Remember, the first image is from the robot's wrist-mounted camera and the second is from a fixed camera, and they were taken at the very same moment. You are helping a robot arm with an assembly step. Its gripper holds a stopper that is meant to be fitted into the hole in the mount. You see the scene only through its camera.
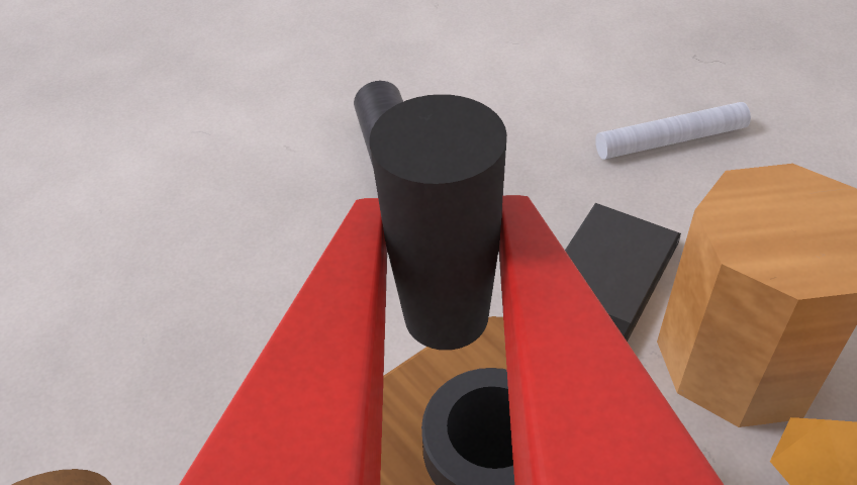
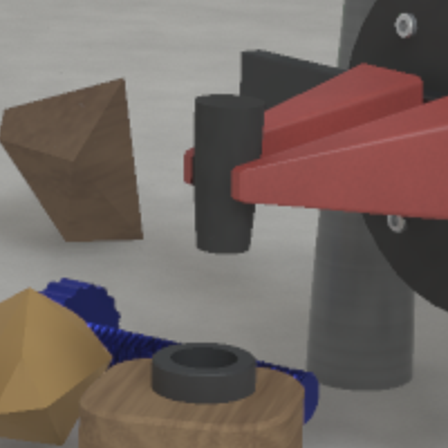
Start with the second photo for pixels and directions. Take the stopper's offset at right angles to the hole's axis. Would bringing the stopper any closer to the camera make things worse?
Yes

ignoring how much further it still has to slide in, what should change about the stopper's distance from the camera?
make it farther
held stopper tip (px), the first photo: (446, 315)
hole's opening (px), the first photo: (493, 426)
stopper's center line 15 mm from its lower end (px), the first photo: (442, 223)
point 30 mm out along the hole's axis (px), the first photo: (500, 277)
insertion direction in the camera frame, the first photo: [0.03, 0.69, 0.72]
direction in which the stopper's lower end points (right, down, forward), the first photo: [0.05, 0.68, 0.73]
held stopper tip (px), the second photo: (222, 247)
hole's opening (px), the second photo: (204, 357)
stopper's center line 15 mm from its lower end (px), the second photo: (226, 164)
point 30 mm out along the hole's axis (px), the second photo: (209, 197)
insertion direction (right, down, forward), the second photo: [-0.05, 0.97, 0.23]
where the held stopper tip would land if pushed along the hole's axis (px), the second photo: (219, 367)
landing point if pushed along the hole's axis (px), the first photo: (449, 419)

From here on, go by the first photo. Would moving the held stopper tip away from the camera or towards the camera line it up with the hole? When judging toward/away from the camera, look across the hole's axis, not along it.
towards
